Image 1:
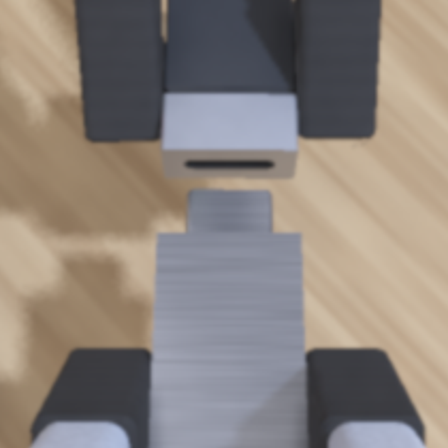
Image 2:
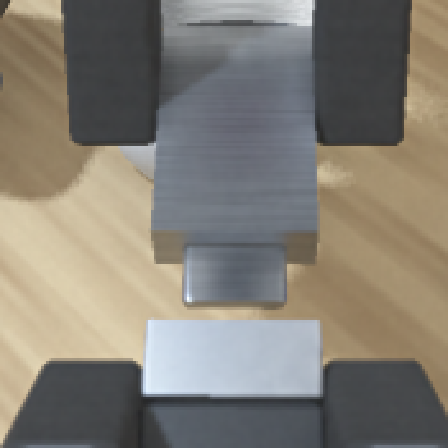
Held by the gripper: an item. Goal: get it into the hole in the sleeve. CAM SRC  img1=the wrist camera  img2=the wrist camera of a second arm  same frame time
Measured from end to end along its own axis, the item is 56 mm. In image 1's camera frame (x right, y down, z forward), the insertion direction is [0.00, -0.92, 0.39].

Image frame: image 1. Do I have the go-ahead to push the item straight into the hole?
Yes. It's lined up and straight, so guide it straight in.

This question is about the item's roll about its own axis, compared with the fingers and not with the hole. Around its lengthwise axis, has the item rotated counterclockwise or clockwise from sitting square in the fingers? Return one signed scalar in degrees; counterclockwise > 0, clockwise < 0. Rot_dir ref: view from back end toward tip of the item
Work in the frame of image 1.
0.0
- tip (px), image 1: (229, 192)
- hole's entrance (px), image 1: (229, 164)
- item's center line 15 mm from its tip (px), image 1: (229, 313)
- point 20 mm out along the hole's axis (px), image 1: (228, 325)
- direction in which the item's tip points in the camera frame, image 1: [0.00, -0.92, 0.39]
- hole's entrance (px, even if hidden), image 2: (233, 339)
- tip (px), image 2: (234, 304)
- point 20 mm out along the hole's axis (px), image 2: (236, 166)
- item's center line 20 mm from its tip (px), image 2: (236, 138)
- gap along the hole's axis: 3.7 mm
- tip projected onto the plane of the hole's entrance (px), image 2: (233, 339)
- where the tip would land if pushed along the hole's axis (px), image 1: (229, 164)

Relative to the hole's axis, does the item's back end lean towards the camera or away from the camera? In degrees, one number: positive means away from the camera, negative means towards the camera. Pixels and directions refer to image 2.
0.0
